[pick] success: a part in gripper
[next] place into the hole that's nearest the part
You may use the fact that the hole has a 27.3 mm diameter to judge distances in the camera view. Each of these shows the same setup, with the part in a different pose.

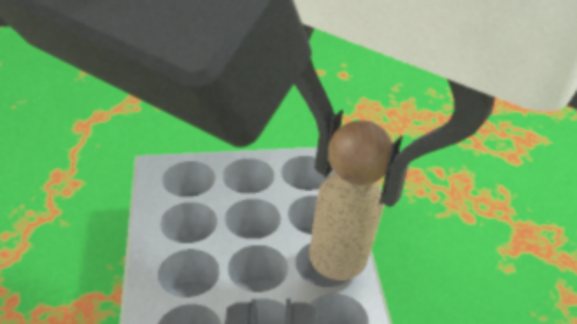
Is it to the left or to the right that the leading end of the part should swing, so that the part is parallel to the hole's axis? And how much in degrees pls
Right, 2°

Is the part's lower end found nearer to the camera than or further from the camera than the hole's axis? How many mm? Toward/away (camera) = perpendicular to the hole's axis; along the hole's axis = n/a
Nearer, 2.0 mm

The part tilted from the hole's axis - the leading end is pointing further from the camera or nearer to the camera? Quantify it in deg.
Further, 9°

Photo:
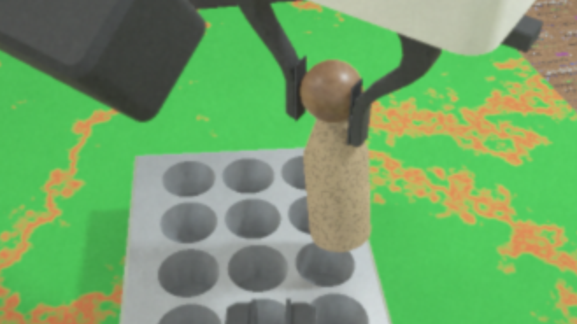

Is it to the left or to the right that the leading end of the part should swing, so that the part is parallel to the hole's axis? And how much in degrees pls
Left, 8°

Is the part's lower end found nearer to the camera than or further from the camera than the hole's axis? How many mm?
Further, 1.7 mm

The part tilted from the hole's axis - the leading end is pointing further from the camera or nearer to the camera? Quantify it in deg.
Nearer, 5°

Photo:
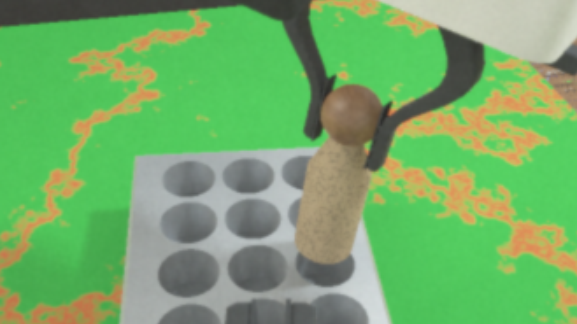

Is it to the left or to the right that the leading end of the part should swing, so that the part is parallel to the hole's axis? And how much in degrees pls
Right, 5°

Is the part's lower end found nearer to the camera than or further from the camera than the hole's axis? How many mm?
Further, 1.4 mm

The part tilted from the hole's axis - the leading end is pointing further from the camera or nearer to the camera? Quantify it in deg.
Nearer, 2°

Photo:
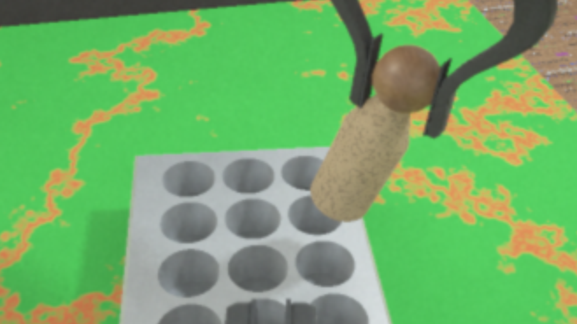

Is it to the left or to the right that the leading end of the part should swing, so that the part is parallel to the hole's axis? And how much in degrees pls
Right, 15°

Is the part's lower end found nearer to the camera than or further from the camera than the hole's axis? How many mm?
Further, 5.9 mm

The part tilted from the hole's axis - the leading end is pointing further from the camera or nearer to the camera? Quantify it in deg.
Further, 7°

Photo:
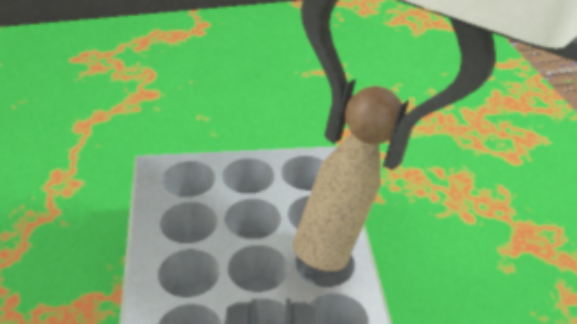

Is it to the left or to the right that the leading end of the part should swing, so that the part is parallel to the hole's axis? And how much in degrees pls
Right, 13°

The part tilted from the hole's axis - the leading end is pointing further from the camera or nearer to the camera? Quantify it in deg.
Nearer, 15°

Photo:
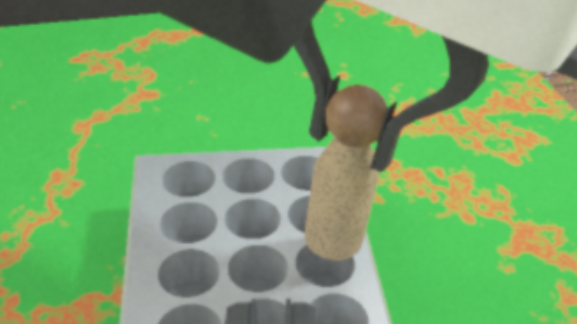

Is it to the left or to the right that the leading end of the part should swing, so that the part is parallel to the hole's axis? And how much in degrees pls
Right, 3°

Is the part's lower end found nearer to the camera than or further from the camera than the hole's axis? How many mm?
Further, 4.5 mm

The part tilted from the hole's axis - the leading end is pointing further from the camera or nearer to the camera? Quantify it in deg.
Further, 1°

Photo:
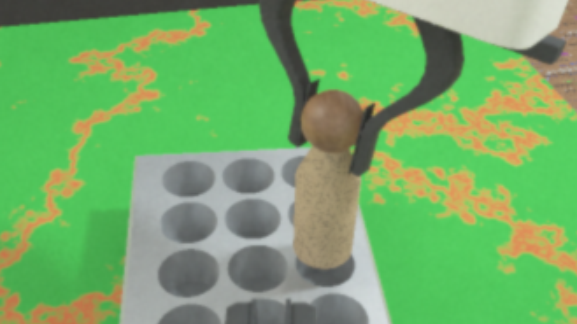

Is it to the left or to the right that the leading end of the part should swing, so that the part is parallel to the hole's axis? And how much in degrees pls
Left, 1°

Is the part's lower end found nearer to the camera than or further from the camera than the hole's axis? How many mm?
Nearer, 0.7 mm

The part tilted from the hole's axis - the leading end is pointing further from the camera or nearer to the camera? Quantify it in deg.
0°

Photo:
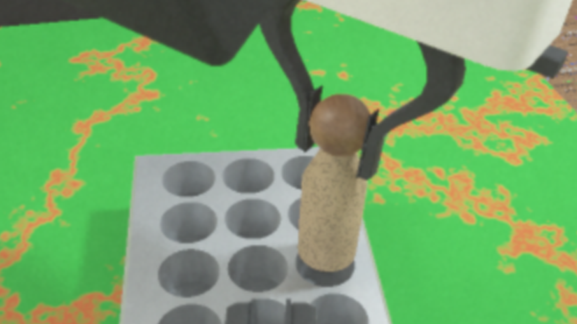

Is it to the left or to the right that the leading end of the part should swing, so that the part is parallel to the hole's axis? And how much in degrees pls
0°

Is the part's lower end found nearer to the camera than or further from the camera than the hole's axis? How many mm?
0.0 mm

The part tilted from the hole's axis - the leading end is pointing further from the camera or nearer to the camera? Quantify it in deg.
0°
